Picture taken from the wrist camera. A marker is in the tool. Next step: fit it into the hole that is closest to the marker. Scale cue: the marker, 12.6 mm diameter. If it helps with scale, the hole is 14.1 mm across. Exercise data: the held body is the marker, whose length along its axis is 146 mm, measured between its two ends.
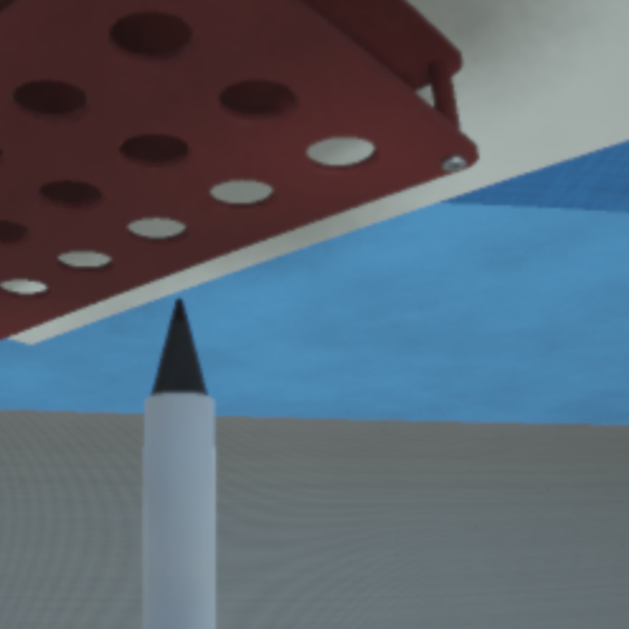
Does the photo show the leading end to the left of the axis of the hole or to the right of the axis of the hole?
right
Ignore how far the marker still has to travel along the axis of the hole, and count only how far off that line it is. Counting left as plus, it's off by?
-5 mm
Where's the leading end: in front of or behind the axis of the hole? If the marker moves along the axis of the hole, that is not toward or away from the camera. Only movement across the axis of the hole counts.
in front
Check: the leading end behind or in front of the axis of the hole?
in front
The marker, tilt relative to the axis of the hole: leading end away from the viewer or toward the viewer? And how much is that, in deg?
0 degrees
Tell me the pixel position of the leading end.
x=179, y=299
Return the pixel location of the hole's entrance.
x=154, y=154
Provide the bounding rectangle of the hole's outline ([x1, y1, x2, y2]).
[119, 136, 188, 170]
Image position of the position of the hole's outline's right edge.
x=188, y=154
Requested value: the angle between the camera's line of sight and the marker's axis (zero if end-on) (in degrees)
69
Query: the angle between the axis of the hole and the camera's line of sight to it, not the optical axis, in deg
60
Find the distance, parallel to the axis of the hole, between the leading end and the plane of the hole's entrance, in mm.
32 mm
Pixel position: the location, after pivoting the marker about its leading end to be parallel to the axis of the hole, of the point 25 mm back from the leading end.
x=179, y=431
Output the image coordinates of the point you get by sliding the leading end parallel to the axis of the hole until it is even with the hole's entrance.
x=179, y=148
